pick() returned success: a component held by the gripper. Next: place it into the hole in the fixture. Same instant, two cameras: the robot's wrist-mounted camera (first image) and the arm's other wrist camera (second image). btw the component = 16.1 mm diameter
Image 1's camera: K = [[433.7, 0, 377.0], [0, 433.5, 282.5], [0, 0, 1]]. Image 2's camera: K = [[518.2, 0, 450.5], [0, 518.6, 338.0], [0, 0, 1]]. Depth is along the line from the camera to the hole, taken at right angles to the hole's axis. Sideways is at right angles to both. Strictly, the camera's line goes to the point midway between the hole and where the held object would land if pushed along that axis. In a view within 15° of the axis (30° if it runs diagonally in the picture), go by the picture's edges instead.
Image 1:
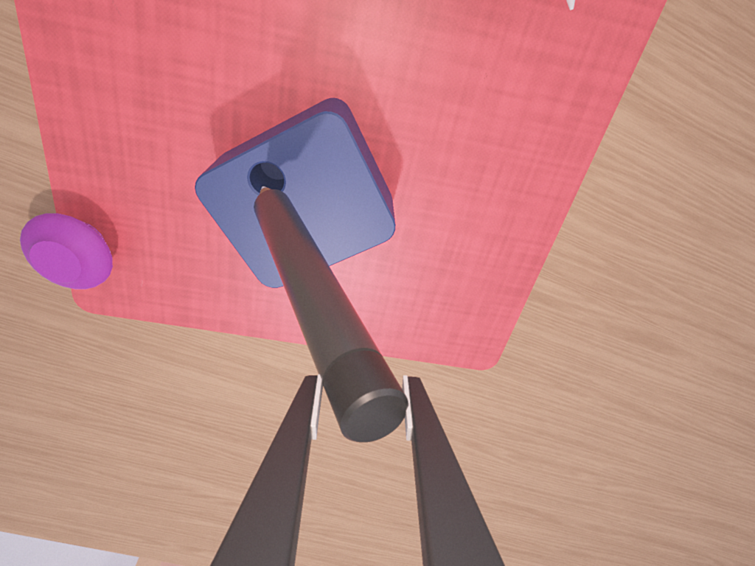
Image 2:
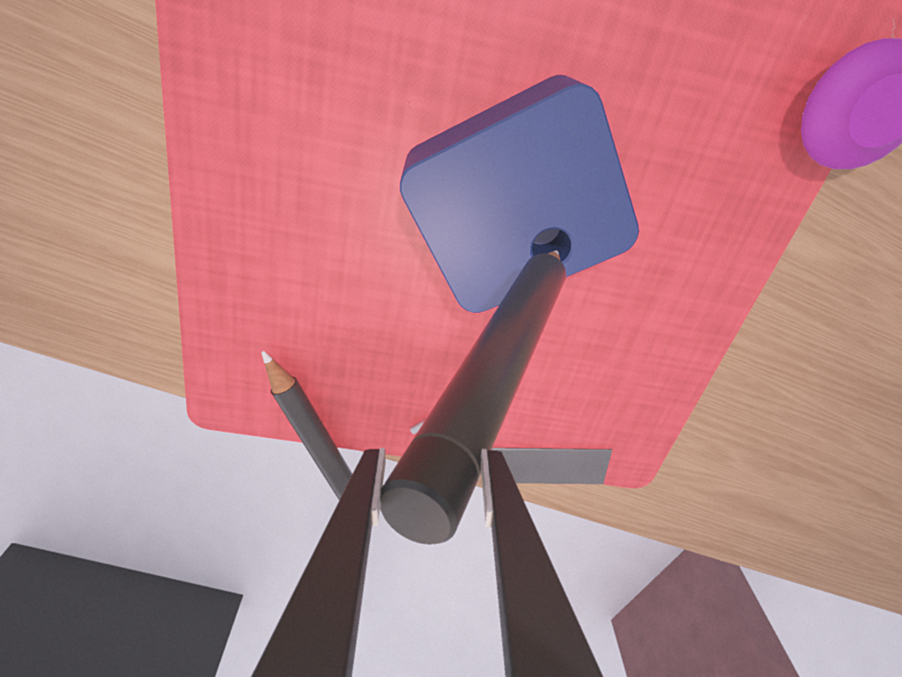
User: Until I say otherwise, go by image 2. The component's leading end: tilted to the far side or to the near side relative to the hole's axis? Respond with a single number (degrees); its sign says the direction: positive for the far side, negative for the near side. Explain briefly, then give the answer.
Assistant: Leading end at [556, 252]
50 mm back along its center line: [529, 302]
If it were straight, that would be at [584, 309]
The difference has a component of 25.6 px to the near side
At about 2.58 px/mm, that's 25.6 / 2.58 = 9.9 mm
Its tail end leans asin(9.9 / 50) = 11° that way, so its leading end points to the far side
So: 11
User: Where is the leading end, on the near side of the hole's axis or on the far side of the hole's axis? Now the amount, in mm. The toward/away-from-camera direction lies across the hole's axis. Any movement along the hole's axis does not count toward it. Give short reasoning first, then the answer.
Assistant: Image 2: leading end at [556, 252], hole at [552, 248]
Image 1: leading end at [263, 187], hole at [266, 180]
Let g be the gap along the axis, d the offset away from image 2's camera, and s the offset to the right in image 2
s ≈ 0.7 mm
In image 2 it looks 2.3 mm out along the axis: 0.42 g + 0.91 d = 2.3
In image 1 it looks 3.9 mm out along the axis: 0.38 g - 0.38 d + 0.84 s = 3.9
Solving: g = 7.7 mm, d = -1.0 mm
So: Near side, 1.0 mm
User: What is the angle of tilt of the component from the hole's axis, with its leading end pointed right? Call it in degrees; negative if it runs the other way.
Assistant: 17
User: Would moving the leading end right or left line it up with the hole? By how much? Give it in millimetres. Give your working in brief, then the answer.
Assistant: Leading end at [556, 252], hole at [552, 248]
Gap along the axis ≈ 7.7 mm
Pushed straight in, it lands at [552, 245]
Its miss has a component of 1.8 px right
Scale that way ≈ 2.41 px/mm
Offset = 1.8 / 2.41 = 0.7 mm
So: Left, 0.7 mm
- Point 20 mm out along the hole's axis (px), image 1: [257, 194]
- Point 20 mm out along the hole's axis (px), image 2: [561, 267]
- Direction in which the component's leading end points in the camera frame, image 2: [0.34, -0.47, 0.81]
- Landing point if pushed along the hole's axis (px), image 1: [266, 182]
